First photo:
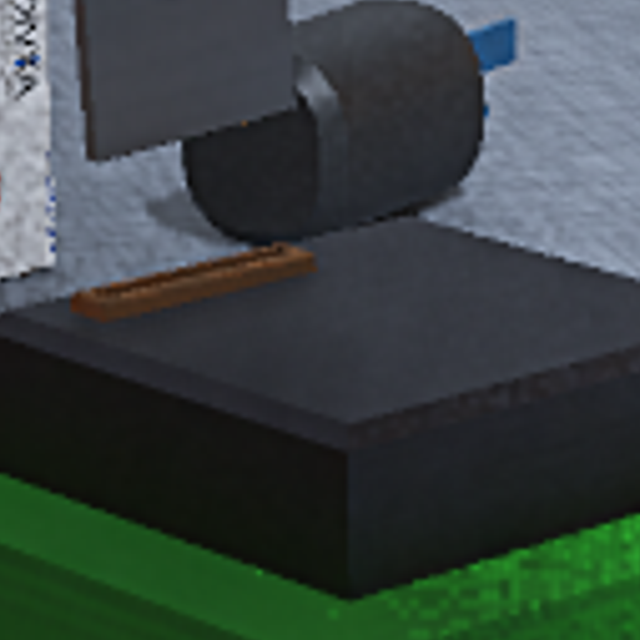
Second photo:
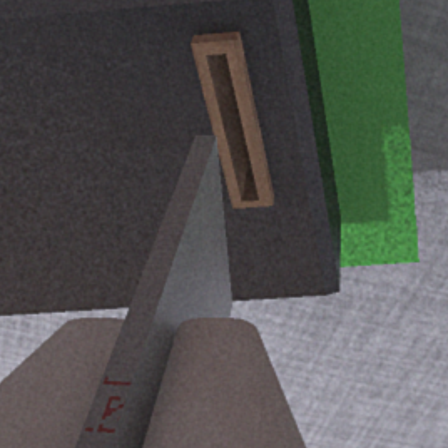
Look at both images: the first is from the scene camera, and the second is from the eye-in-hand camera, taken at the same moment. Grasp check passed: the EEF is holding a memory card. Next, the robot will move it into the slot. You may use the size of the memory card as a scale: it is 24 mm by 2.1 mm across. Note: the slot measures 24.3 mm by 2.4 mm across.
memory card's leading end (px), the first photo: (192, 134)
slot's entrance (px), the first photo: (194, 271)
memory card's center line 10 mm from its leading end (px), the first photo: (185, 39)
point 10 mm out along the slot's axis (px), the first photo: (193, 175)
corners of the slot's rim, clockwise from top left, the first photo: (91, 291), (279, 247), (294, 251), (106, 296)
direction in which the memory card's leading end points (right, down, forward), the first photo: [0.04, 0.95, 0.30]
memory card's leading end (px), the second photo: (215, 224)
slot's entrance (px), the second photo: (234, 132)
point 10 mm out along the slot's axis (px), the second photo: (221, 193)
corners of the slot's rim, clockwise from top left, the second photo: (205, 55), (226, 53), (259, 200), (241, 201)
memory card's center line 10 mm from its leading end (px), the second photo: (193, 302)
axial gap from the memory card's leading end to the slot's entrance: 14.3 mm
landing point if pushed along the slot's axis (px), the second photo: (234, 133)
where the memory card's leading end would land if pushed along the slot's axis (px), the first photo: (195, 271)

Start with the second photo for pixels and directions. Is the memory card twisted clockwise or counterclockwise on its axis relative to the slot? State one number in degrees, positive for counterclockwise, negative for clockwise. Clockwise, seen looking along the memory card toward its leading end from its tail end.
-6

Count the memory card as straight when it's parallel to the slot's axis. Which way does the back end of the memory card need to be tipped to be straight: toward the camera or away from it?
The back end needs to be tipped away from the camera.

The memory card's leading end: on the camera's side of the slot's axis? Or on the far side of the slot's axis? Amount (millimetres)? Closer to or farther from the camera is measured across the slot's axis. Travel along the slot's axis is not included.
0.0 mm

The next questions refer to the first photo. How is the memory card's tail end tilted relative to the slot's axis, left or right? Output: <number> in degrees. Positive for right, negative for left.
-3

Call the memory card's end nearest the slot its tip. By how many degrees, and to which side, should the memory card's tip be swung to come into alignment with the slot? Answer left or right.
3 degrees, left

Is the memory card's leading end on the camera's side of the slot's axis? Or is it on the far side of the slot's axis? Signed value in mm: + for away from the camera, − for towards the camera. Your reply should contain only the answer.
0.0

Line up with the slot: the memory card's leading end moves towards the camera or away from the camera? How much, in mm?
0.0 mm
